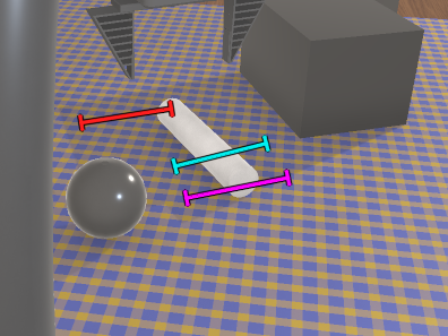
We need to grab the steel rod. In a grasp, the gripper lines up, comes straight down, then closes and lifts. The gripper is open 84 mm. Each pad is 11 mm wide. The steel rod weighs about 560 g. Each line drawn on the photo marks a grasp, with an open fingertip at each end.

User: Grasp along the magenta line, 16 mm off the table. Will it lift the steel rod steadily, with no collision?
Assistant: No.
